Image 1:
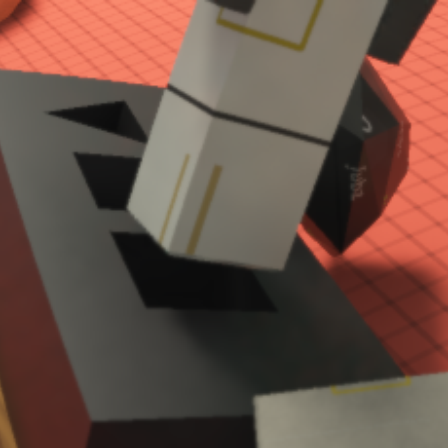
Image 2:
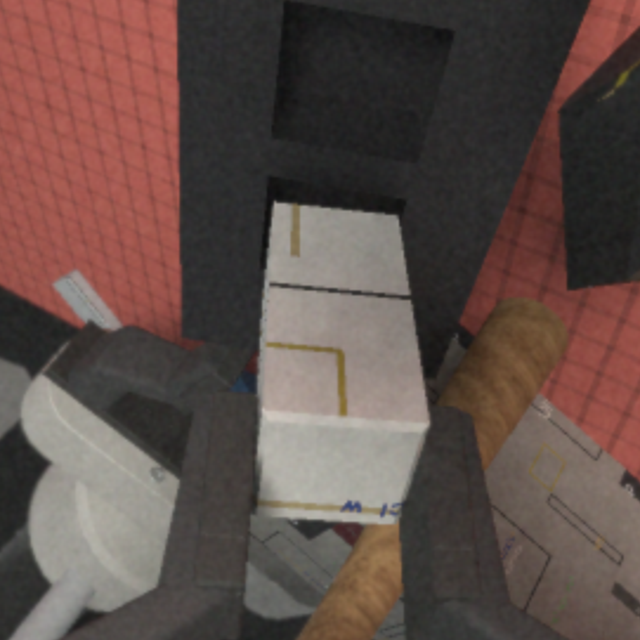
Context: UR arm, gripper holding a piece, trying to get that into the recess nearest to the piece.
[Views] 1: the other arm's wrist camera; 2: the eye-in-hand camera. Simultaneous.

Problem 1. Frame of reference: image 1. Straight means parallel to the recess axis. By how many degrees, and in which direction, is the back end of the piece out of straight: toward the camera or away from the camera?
12°, away from the camera

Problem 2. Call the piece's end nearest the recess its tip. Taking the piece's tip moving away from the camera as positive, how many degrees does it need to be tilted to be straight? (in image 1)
12°

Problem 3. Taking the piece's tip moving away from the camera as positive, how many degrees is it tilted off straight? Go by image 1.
-12°
